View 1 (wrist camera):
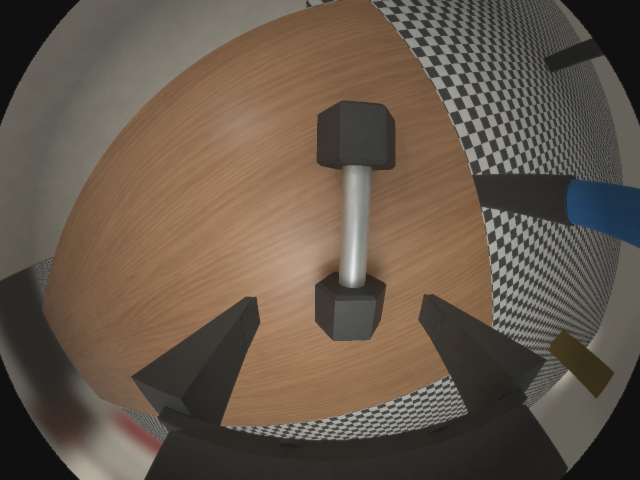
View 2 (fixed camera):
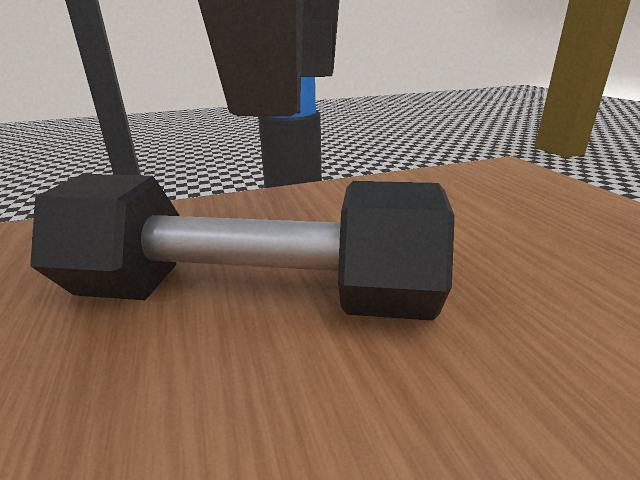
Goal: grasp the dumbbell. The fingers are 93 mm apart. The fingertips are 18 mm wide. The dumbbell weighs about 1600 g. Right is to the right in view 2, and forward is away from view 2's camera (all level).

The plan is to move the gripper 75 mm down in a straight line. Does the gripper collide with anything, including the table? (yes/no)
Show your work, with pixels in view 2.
Path of the gripper's tip: (297, 89) to (305, 261)
Height above the table: 104 mm to 29 mm
Nothing is in the way.
Answer: no
